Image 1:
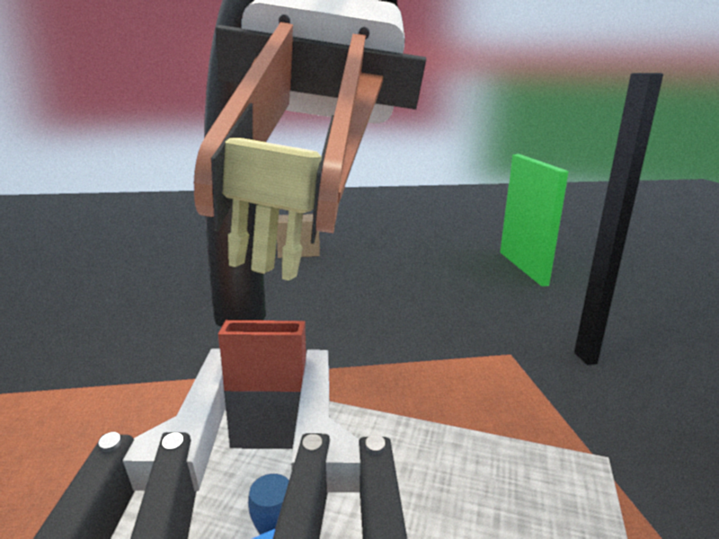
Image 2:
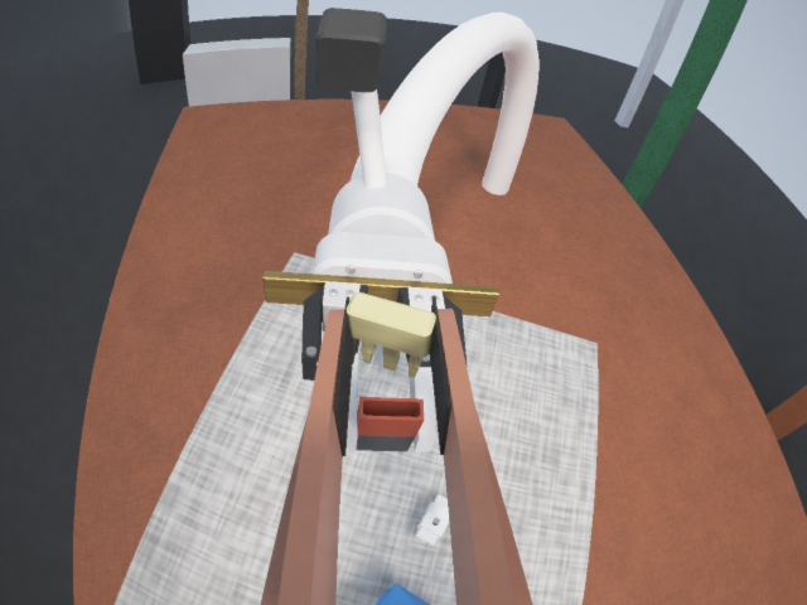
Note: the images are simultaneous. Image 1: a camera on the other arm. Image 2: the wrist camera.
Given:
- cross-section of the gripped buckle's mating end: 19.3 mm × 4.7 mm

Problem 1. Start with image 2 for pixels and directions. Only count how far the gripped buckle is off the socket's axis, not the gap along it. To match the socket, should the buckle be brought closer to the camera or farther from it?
Closer
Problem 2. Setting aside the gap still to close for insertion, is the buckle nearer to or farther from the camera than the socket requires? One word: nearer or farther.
farther
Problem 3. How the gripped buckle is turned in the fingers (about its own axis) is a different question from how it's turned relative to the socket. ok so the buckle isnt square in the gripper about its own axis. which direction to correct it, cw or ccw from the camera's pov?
ccw
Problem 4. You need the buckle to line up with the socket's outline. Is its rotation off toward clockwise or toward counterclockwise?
It's off toward clockwise.
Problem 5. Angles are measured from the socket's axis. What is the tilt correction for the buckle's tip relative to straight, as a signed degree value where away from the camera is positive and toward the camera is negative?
-5°
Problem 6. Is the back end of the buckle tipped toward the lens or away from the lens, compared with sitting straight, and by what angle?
Toward the lens, 5°
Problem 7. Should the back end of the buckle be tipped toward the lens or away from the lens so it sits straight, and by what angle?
Away from the lens, 5°
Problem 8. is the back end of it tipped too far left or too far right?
left
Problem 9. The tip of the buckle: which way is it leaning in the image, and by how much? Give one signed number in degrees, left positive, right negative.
-6°
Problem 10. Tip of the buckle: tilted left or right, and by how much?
Right by 6°
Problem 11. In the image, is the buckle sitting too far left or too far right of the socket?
Left
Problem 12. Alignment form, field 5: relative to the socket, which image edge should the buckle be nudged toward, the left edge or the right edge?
Right edge
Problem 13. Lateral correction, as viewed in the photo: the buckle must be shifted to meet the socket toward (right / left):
Right
